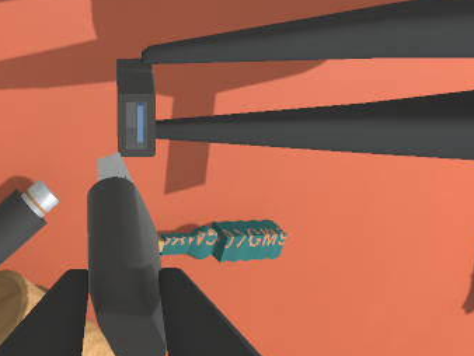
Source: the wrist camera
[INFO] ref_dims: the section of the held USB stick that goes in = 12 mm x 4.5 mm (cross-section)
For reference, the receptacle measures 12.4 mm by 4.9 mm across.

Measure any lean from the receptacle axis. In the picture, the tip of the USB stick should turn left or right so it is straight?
right

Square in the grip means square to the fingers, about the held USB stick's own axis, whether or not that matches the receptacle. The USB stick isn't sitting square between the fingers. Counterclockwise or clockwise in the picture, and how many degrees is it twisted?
Counterclockwise, 21°

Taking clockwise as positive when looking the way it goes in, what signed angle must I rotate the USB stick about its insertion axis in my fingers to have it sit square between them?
21°

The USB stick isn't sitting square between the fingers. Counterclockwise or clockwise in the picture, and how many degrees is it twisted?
Counterclockwise, 21°

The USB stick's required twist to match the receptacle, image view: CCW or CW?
CW

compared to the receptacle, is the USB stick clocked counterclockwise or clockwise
counterclockwise

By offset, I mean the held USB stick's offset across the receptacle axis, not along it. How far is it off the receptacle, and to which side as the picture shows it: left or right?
4 mm to the left

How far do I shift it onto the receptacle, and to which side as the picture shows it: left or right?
4 mm to the right

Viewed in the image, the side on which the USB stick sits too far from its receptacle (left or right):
Left

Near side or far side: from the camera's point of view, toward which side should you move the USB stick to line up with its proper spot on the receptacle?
Far side

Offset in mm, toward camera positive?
9 mm

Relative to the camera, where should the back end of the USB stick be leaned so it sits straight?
Toward the camera
